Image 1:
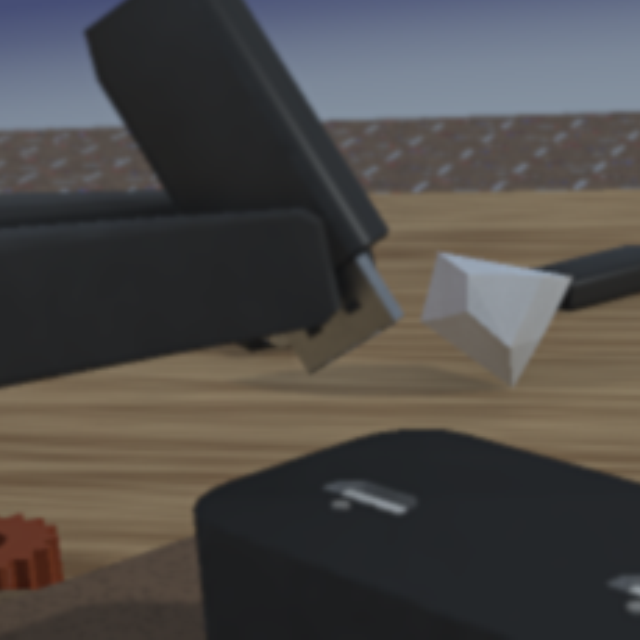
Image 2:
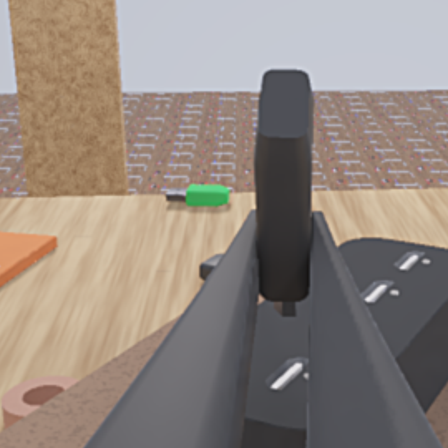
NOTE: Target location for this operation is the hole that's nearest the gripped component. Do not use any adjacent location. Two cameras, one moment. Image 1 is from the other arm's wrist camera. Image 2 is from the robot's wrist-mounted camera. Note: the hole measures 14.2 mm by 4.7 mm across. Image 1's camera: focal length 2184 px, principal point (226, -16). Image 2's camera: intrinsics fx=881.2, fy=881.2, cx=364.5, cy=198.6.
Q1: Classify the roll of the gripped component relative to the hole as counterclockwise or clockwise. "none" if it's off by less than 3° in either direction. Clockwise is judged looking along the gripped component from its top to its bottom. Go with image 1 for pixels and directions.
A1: counterclockwise
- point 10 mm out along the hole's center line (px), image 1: (366, 414)
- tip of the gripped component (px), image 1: (360, 343)
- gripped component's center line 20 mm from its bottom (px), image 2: (285, 224)
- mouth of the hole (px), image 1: (374, 494)

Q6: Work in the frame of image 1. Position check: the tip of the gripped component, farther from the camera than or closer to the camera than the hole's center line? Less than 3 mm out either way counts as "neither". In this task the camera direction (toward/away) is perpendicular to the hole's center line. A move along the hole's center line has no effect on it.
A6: neither

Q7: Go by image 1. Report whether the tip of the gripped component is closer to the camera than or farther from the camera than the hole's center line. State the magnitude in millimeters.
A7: 0.0 mm
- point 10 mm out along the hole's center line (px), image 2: (286, 328)
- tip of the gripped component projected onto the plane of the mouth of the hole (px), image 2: (286, 372)
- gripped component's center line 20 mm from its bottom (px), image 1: (270, 201)
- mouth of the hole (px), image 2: (286, 372)

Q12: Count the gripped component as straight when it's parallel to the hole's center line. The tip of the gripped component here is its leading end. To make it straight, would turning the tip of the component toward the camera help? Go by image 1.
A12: No
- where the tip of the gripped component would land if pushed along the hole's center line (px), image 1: (374, 494)

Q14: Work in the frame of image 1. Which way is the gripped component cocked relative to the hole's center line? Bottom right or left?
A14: right

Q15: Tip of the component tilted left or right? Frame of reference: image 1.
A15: Right
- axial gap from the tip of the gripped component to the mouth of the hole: 18.7 mm
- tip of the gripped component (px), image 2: (286, 289)

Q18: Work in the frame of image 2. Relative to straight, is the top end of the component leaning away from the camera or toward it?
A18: It leans 30 degrees toward the camera.

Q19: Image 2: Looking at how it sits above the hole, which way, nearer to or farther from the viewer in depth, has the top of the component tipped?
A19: Toward the viewer
